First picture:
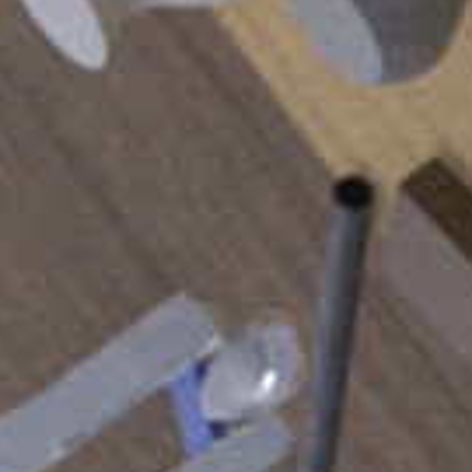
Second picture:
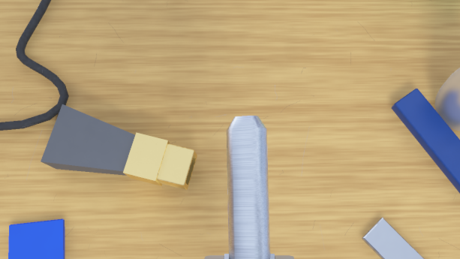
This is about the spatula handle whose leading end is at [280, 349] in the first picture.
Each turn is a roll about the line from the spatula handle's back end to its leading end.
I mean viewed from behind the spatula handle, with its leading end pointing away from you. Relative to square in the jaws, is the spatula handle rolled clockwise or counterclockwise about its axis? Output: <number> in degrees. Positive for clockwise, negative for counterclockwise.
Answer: -20
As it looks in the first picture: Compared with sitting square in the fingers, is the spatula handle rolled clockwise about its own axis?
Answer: yes
